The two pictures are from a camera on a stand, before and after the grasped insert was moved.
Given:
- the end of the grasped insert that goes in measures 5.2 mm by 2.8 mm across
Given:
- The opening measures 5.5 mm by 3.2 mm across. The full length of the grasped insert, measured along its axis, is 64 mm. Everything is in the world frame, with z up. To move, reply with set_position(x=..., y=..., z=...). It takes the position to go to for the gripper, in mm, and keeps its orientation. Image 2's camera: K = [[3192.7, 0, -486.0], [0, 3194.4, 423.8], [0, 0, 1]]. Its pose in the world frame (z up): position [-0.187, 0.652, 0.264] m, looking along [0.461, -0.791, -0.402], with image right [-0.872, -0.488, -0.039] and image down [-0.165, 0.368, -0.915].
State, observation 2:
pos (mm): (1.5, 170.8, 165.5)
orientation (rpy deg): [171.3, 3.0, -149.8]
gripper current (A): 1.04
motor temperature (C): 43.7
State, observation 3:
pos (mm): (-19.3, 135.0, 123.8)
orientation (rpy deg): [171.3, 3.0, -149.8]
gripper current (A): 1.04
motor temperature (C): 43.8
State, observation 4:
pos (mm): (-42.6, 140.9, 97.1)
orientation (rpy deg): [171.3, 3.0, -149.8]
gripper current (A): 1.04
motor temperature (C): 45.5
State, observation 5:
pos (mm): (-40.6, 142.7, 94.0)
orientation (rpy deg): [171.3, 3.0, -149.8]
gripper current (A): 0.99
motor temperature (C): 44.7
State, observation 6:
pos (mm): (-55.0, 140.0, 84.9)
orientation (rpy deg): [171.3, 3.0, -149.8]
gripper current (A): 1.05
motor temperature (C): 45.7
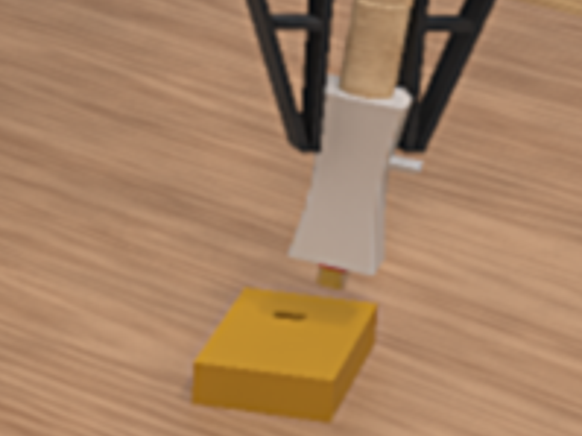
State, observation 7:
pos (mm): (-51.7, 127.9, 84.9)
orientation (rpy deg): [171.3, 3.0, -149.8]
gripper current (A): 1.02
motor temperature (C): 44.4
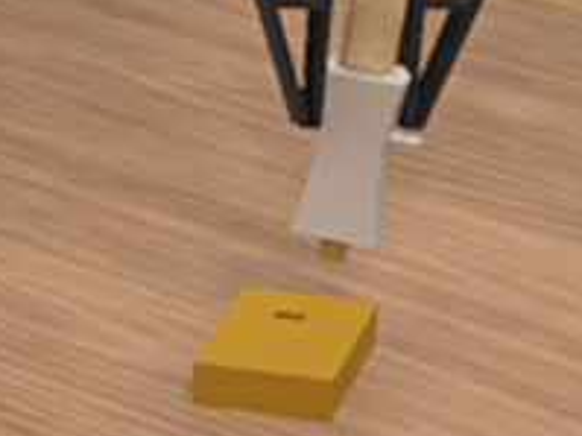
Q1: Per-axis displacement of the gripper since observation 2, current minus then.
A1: (-53.2, -42.9, -80.6)
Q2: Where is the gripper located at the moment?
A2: (-51.7, 127.9, 84.9)
